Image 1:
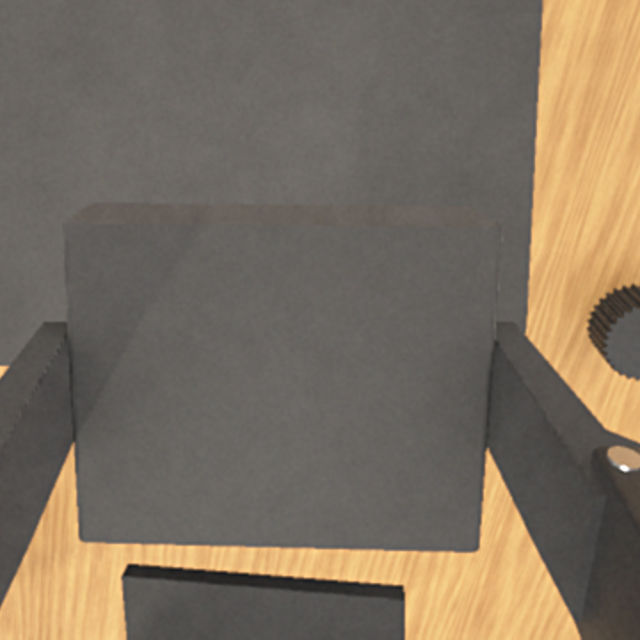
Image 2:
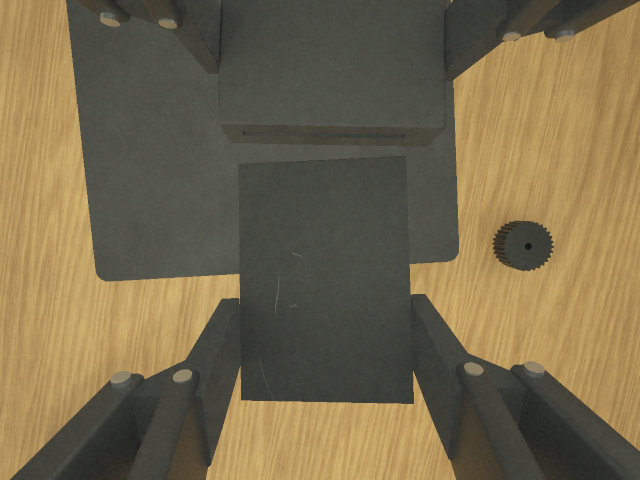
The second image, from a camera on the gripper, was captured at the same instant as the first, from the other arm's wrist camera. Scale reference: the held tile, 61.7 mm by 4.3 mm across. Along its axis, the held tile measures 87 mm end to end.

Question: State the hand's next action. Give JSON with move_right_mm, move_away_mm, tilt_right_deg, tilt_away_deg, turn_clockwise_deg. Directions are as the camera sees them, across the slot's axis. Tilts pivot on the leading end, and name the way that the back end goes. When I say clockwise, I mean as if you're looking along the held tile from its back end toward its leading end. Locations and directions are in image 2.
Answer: {"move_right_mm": 0.9, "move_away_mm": 5.0, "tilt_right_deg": -2, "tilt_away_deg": -1, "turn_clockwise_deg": 7}

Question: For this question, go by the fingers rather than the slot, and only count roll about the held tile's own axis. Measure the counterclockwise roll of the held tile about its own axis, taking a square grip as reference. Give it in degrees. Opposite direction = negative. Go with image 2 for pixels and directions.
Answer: 7
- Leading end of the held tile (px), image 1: (260, 580)
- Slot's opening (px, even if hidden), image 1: (265, 517)
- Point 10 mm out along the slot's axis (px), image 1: (265, 557)
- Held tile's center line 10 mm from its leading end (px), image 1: (261, 619)
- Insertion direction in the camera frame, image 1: [0.00, -0.98, -0.19]
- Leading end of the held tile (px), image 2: (320, 161)
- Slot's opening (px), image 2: (323, 135)
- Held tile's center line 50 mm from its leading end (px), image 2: (323, 296)
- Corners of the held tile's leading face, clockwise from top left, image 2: (238, 163), (406, 155), (404, 158), (242, 166)
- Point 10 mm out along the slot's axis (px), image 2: (323, 160)
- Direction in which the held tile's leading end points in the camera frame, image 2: [-0.02, -1.00, 0.05]
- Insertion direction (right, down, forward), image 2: [0.02, -1.00, 0.06]
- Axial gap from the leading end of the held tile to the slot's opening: 11.7 mm
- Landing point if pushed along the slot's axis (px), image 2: (321, 130)
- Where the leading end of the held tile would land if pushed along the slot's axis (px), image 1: (260, 532)

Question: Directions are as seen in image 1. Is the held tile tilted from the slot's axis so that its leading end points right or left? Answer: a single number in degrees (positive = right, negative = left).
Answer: -2

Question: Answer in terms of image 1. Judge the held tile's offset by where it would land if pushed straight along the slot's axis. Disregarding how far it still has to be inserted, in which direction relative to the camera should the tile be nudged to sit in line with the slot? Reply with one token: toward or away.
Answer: away

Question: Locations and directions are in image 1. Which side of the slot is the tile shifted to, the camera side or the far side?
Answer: The camera side, 5.0 mm.
